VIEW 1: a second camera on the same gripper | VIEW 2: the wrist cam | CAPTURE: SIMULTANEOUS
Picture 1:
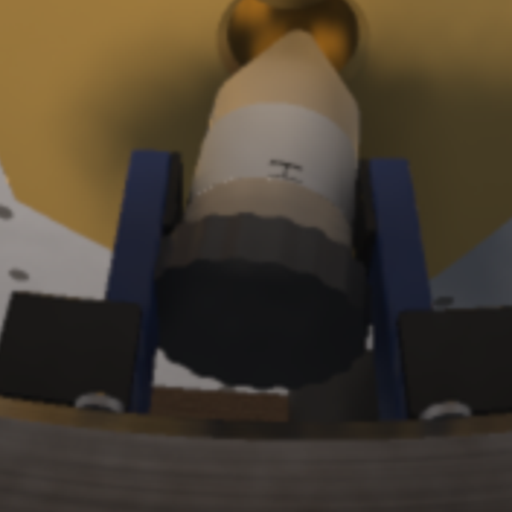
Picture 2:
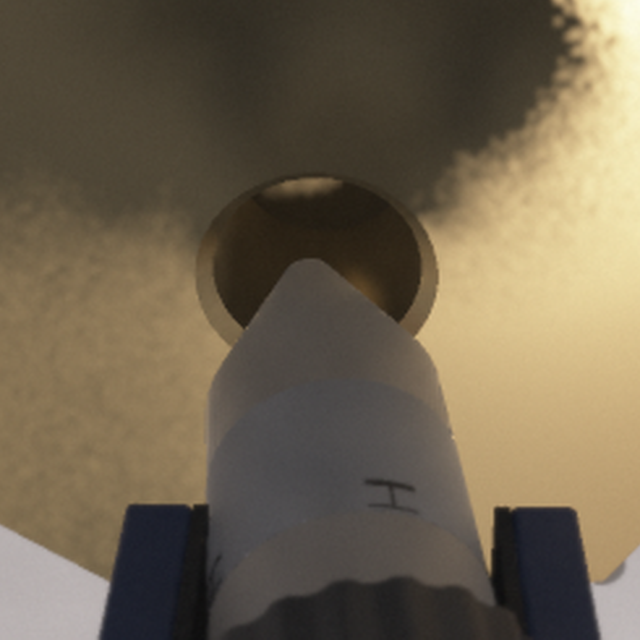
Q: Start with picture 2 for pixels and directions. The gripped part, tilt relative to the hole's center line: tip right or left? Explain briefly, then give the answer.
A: Tip at [308, 280]
50 mm back along its center line: [351, 619]
If it were straight, that would be at [286, 619]
The difference has a component of 65.2 px right
At about 11.39 px/mm, that's 65.2 / 11.39 = 5.7 mm
Its back end leans asin(5.7 / 50) = 7° that way, so its tip points left
So: left

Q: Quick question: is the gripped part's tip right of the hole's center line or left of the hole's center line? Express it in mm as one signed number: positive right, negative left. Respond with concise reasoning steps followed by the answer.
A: Tip at [308, 280], hole at [316, 278]
Gap along the axis ≈ 0.5 mm
Pushed straight in, it lands at [308, 277]
Its miss has a component of 8.4 px left
Scale that way ≈ 8.18 px/mm
Offset = 8.4 / 8.18 = 1.0 mm
So: -1.0

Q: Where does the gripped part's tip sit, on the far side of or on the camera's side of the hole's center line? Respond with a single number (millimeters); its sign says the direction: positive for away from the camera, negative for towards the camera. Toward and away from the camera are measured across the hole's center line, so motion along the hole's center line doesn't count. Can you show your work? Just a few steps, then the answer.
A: Picture 2: tip at [308, 280], hole at [316, 278]
Picture 1: tip at [298, 43], hole at [293, 41]
Let g be the gap along the axis, d the offset away from picture 2's camera, and s the offset to the right in picture 2
s ≈ -1.0 mm
In picture 2 it looks 0.2 mm out along the axis: 0.58 g + 0.82 d = 0.2
In picture 1 it looks 0.5 mm out along the axis: 0.59 g - 0.8 d - 0.11 s = 0.5
Solving: g = 0.5 mm, d = -0.1 mm
So: -0.1

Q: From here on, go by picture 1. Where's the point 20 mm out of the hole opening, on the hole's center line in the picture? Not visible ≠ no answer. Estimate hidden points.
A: [295, 108]

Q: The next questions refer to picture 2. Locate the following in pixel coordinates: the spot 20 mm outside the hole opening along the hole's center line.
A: [310, 387]

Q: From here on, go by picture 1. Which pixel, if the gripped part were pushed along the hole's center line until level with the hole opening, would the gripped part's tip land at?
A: [298, 42]

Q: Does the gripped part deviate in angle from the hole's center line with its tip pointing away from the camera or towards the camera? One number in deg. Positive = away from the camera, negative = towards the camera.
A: 1
